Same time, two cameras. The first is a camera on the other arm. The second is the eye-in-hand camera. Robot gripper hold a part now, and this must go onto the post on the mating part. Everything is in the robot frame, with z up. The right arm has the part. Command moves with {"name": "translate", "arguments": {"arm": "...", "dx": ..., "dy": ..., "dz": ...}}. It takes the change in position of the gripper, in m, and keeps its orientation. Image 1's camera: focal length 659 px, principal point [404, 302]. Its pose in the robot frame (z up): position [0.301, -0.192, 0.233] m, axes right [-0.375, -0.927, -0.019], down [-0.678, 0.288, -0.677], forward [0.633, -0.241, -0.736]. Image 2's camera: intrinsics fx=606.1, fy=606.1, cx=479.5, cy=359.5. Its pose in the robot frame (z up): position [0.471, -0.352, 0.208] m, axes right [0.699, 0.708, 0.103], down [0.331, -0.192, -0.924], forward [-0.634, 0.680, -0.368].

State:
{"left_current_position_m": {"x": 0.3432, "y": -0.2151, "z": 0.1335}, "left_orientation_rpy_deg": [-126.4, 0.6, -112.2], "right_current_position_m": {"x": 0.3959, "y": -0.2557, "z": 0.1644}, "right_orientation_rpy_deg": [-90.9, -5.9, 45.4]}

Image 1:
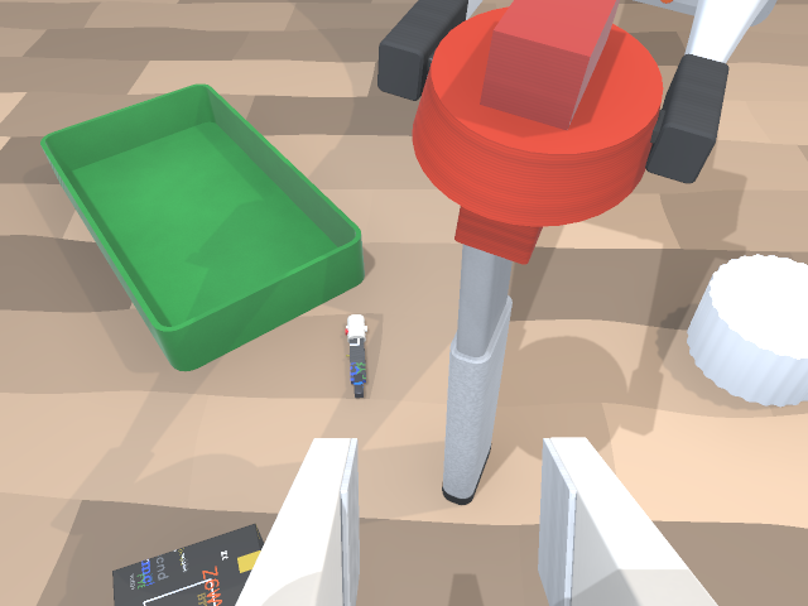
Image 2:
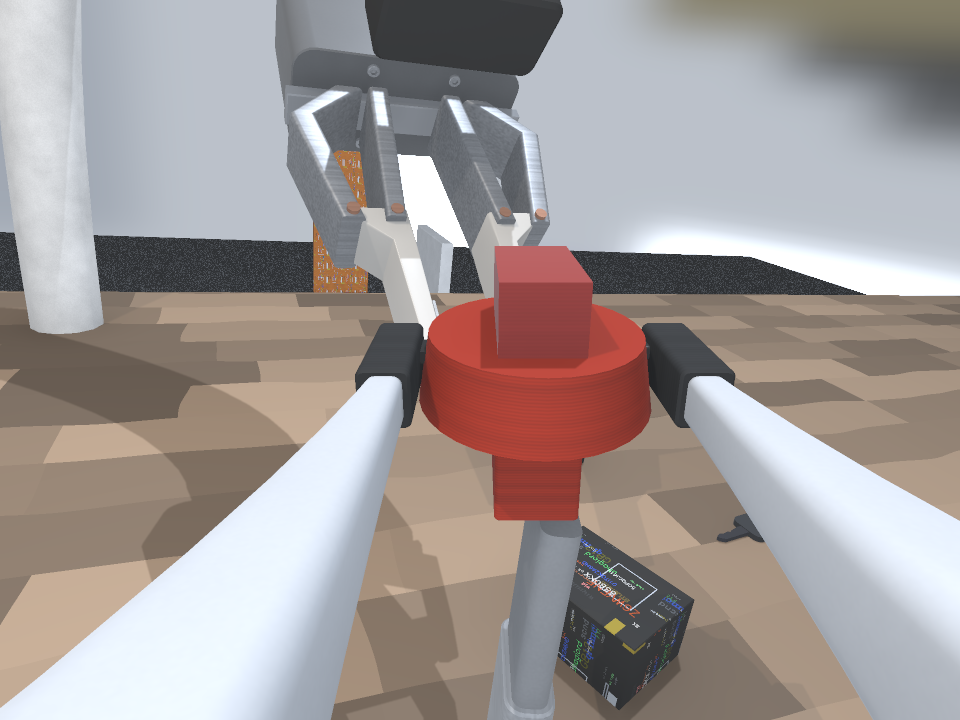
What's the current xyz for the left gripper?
{"x": 0.3432, "y": -0.2151, "z": 0.1335}
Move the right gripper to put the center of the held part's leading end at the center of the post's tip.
{"name": "translate", "arguments": {"arm": "right", "dx": 0.0077, "dy": 0.0000, "dz": -0.0018}}
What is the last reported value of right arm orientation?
[-90.9, -5.9, 45.4]
